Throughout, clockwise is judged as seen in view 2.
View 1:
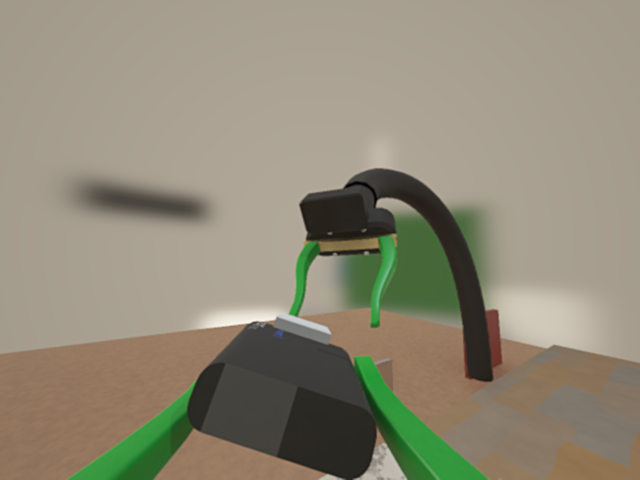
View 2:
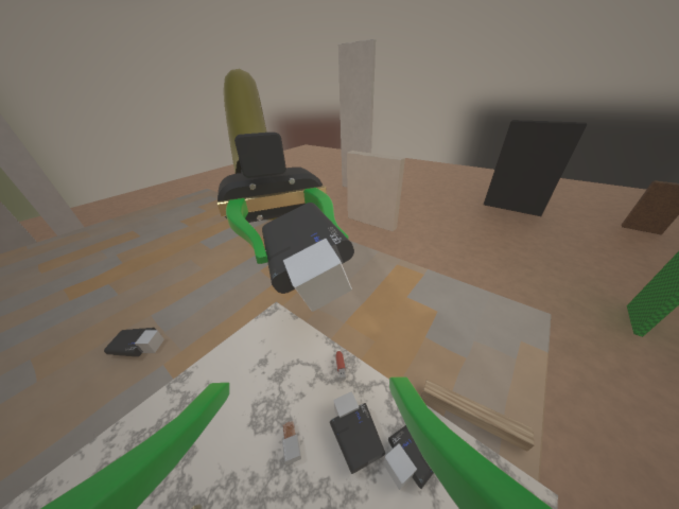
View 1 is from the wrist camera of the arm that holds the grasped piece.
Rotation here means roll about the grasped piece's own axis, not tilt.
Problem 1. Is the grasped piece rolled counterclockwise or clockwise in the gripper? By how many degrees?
18.5° counterclockwise
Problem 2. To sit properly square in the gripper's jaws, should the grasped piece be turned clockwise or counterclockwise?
Clockwise
